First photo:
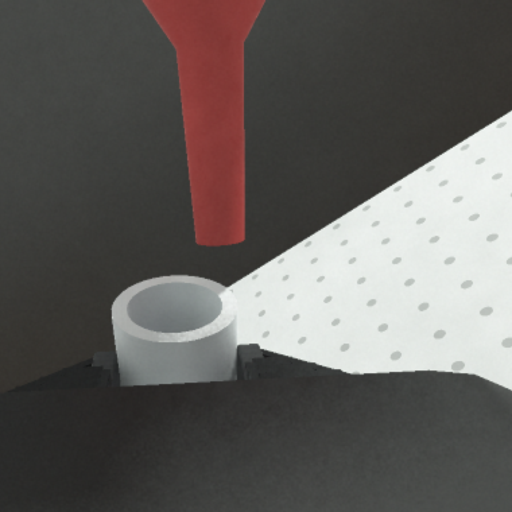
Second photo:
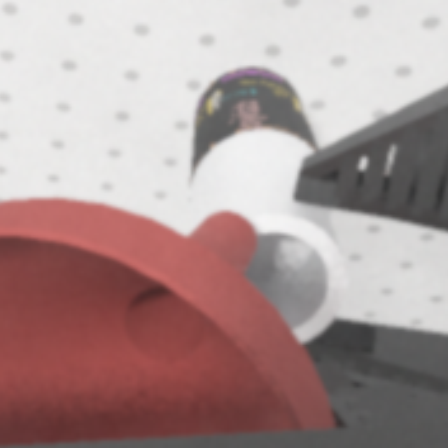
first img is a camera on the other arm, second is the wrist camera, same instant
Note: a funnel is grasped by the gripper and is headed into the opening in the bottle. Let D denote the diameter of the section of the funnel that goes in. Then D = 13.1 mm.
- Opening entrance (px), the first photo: (174, 305)
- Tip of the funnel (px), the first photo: (220, 240)
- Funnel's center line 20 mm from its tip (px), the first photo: (215, 144)
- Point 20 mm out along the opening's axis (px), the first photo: (169, 216)
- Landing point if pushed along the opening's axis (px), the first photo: (220, 279)
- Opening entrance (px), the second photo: (271, 284)
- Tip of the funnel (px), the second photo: (227, 239)
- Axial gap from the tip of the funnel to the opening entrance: 9.7 mm
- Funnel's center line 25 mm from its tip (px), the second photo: (188, 292)
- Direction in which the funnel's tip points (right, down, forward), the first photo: [0.08, 0.94, 0.33]
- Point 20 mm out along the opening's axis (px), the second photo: (278, 328)
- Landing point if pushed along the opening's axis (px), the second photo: (226, 221)
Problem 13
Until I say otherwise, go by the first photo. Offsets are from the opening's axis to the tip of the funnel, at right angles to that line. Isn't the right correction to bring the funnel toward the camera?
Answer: Yes
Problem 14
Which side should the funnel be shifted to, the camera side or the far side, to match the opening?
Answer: The camera side, 10.7 mm.
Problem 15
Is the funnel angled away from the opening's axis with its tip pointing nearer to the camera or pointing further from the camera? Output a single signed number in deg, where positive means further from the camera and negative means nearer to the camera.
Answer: -14
